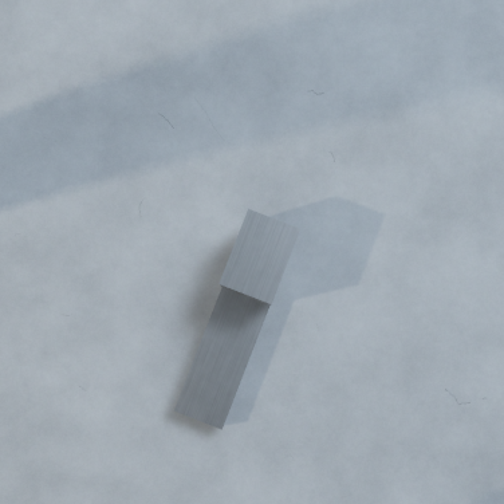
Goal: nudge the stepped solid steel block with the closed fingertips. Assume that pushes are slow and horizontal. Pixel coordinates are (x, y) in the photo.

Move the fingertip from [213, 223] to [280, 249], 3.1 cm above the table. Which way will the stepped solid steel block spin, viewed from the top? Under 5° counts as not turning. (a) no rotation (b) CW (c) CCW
b
